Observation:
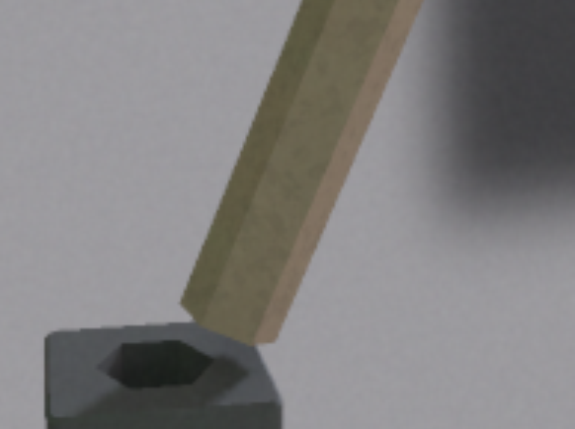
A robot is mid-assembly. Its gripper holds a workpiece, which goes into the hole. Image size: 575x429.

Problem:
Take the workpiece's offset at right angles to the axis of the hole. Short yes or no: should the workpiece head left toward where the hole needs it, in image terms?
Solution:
Yes

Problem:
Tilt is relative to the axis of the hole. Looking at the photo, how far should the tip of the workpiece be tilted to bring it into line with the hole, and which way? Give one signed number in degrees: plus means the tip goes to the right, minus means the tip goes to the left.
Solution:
22°

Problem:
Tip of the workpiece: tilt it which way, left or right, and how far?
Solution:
22° to the right

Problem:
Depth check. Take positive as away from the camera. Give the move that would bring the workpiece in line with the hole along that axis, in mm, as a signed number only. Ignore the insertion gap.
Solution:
-1.1

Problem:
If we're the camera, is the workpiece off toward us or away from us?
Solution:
away from us

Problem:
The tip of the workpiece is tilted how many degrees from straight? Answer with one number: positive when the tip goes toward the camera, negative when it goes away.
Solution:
+6°

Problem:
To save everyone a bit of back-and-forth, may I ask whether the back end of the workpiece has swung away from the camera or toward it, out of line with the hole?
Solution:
Away

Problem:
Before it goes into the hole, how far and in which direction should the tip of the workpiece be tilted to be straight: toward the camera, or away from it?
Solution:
6° away from the camera
